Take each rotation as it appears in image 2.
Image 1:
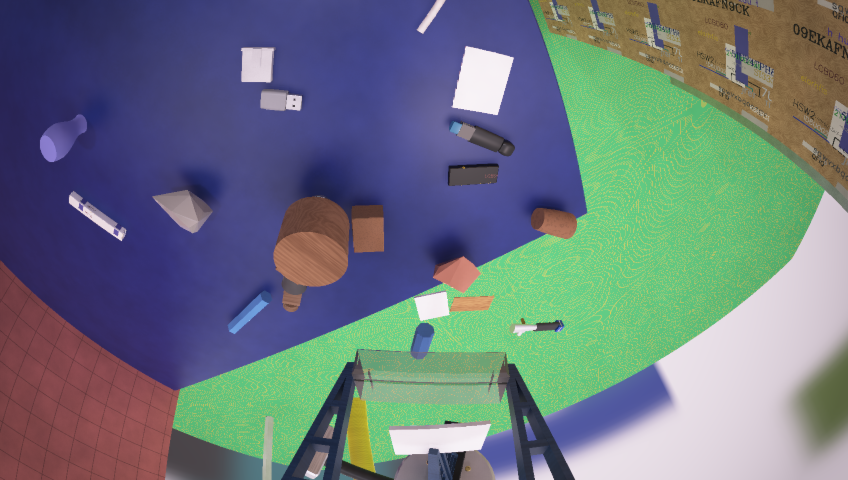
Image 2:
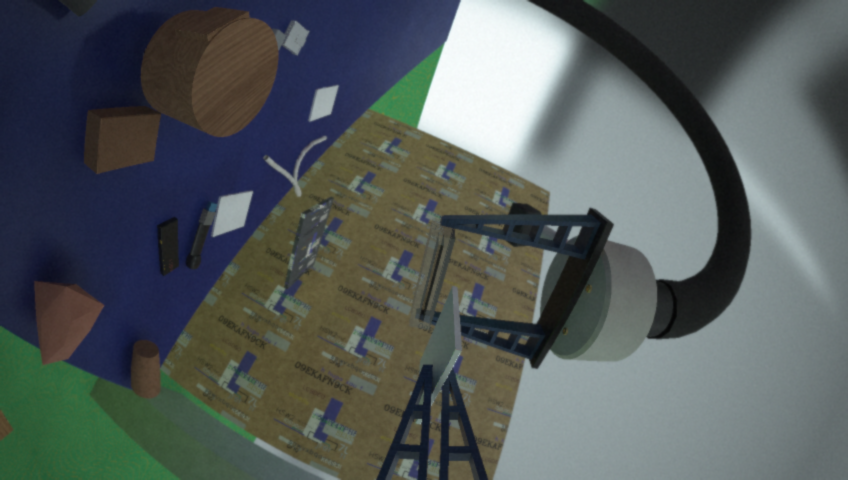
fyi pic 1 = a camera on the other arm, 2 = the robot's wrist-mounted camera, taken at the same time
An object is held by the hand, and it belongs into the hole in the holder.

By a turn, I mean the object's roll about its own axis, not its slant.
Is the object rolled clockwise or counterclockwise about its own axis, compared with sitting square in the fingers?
clockwise
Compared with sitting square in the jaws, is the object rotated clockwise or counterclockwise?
clockwise
